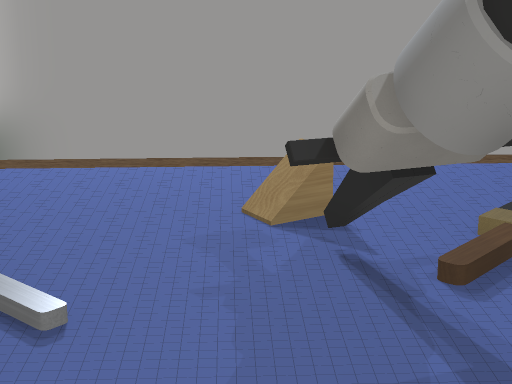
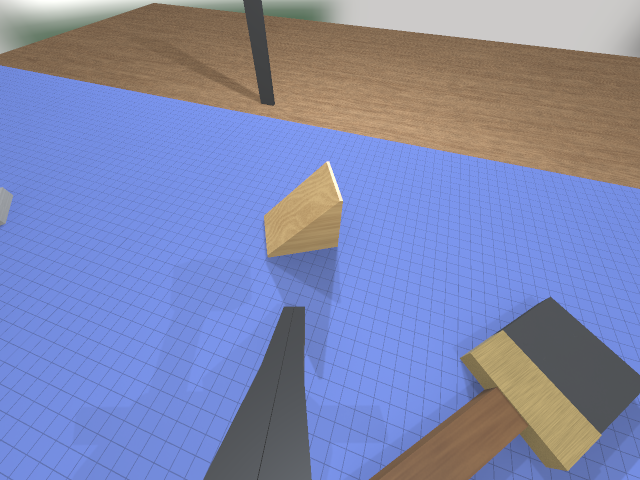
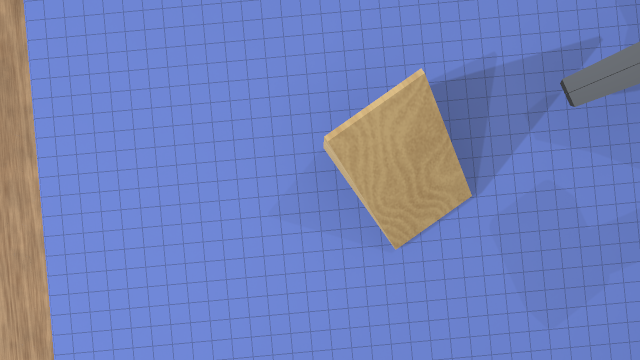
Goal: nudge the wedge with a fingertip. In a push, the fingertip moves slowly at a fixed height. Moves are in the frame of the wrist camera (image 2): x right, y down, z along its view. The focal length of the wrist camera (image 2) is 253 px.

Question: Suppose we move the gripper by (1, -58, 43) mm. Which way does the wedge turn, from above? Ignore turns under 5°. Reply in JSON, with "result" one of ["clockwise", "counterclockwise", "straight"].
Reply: {"result": "clockwise"}

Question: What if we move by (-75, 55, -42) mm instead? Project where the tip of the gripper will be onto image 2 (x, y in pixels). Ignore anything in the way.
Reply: (102, 476)

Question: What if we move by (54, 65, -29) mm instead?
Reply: (403, 471)

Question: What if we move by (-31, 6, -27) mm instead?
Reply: (224, 343)
